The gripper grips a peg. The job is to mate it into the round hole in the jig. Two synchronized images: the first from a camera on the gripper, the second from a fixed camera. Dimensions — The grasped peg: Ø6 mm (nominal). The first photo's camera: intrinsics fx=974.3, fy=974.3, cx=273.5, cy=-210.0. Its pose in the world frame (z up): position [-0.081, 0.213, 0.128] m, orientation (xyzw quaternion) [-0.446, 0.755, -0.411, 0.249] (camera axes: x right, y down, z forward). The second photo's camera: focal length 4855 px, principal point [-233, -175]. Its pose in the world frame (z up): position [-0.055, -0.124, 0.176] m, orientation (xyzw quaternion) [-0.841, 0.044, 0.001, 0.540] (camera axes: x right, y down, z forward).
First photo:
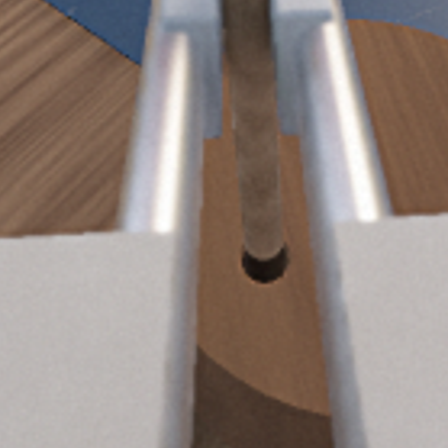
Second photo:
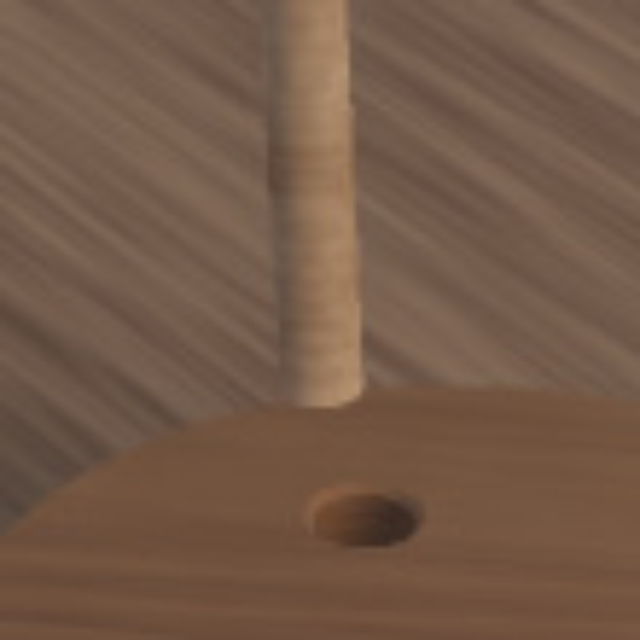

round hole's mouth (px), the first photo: [264, 258]
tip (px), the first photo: [263, 240]
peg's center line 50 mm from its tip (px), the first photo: [246, 16]
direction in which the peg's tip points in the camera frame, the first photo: [0.04, 0.81, 0.58]
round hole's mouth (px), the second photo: [364, 514]
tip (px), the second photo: [320, 387]
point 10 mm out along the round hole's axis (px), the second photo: [364, 396]
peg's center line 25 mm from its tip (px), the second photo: [305, 73]
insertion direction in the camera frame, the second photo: [0.05, 0.91, 0.42]
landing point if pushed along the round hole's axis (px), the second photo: [321, 506]
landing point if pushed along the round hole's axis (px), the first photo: [264, 278]

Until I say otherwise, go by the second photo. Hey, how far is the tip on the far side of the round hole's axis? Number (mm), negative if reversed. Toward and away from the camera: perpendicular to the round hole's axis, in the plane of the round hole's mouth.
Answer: 1.0

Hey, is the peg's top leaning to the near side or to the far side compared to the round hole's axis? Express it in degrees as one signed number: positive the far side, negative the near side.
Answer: 2.4

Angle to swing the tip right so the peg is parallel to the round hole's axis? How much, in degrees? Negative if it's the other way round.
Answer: -2.3

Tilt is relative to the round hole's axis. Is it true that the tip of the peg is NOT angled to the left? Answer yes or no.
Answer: yes

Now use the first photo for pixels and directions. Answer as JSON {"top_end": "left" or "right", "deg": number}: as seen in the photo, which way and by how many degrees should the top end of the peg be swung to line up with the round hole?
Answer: {"top_end": "right", "deg": 1.6}

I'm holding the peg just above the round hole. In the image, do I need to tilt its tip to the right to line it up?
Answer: No
